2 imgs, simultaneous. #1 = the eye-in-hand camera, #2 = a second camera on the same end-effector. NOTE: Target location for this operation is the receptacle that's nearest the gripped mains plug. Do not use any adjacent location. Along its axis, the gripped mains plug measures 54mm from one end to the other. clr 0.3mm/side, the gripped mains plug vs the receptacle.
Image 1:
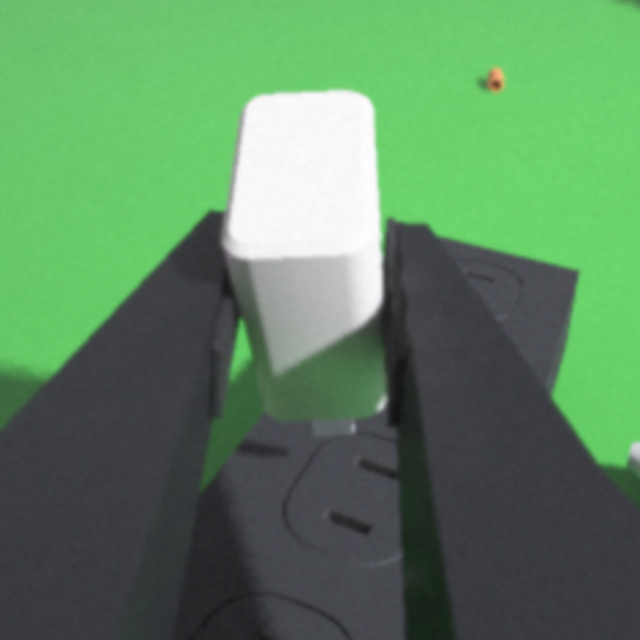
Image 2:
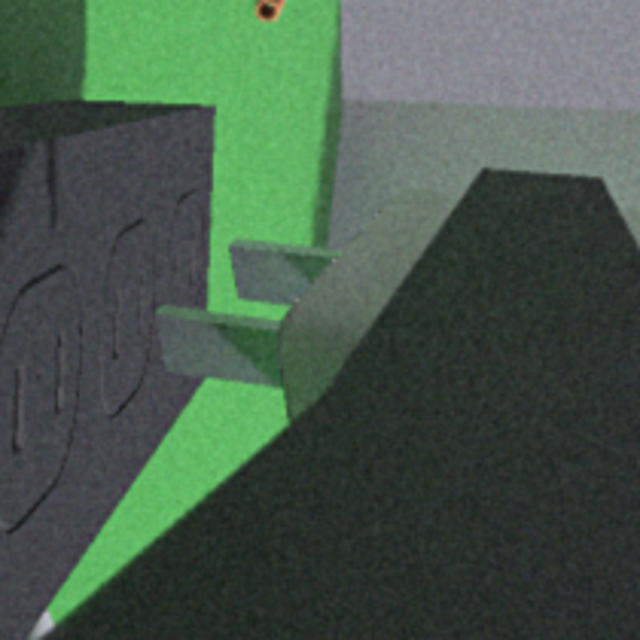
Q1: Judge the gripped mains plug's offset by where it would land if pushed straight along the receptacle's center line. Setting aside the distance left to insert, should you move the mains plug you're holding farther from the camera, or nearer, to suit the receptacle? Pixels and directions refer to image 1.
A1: Nearer
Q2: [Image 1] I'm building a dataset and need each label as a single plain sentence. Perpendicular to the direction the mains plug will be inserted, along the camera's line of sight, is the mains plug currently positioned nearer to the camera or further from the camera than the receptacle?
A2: It is positioned further from the camera.
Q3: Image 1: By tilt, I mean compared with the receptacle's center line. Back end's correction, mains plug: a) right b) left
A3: a
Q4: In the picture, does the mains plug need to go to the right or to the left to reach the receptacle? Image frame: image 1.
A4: It needs to go to the right.
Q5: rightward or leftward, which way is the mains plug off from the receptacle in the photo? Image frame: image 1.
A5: leftward
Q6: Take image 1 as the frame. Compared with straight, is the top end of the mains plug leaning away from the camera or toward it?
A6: Toward
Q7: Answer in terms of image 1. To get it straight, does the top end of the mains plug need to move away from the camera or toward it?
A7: Away
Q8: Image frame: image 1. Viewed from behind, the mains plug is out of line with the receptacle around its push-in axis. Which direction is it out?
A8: Counterclockwise
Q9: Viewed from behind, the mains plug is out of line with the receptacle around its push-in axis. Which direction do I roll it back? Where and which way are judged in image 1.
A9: Clockwise
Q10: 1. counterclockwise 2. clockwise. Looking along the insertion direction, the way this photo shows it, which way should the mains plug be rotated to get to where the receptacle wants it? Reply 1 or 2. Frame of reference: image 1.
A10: 2
